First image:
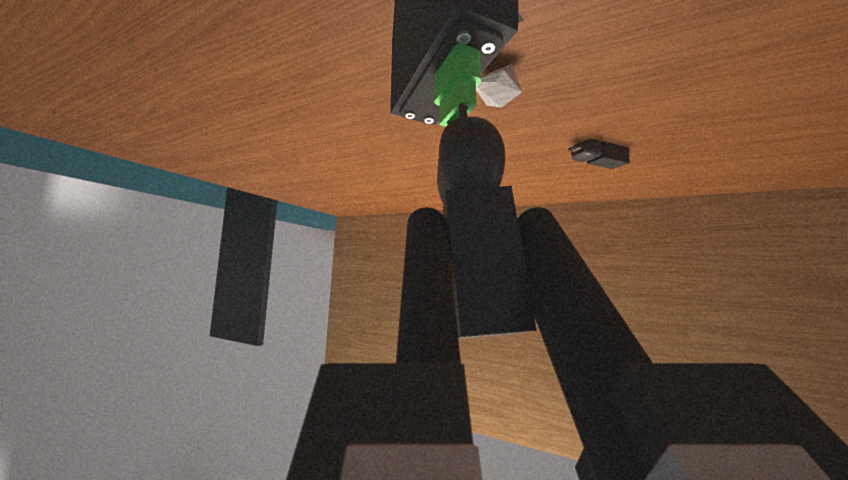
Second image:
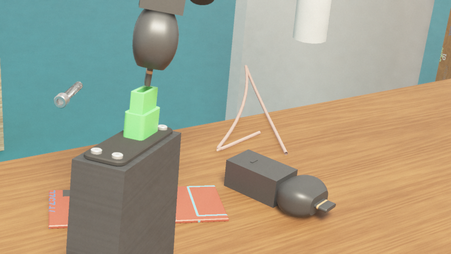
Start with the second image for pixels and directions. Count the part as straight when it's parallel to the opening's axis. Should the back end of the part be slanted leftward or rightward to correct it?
It should be slanted leftward.
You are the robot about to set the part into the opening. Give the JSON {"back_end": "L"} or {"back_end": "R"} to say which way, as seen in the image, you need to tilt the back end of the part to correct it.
{"back_end": "L"}
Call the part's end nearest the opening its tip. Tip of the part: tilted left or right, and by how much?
Left by 5°
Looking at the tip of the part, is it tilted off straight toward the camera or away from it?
Toward
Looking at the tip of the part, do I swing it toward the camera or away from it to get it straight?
Away
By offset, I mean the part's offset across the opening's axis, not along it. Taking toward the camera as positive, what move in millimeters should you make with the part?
3.6 mm
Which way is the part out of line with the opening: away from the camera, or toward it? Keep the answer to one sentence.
It is out of line away from the camera.
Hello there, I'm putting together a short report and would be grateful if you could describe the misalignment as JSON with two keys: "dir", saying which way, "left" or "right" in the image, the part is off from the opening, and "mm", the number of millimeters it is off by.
{"dir": "right", "mm": 0.9}
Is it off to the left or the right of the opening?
right
